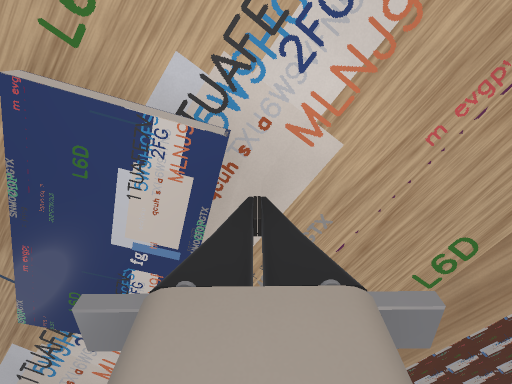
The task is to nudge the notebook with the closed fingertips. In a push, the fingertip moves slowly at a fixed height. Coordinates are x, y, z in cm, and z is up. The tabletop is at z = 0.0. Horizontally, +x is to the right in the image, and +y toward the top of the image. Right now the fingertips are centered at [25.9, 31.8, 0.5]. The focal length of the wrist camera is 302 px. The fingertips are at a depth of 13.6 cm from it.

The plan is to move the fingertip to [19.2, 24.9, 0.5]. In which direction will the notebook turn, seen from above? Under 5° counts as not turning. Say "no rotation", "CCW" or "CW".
CW

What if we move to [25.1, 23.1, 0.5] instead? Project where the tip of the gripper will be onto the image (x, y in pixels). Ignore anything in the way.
[243, 336]

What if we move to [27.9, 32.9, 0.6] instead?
[304, 181]

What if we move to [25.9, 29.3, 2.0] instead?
[257, 269]

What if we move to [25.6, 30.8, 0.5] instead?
[252, 222]
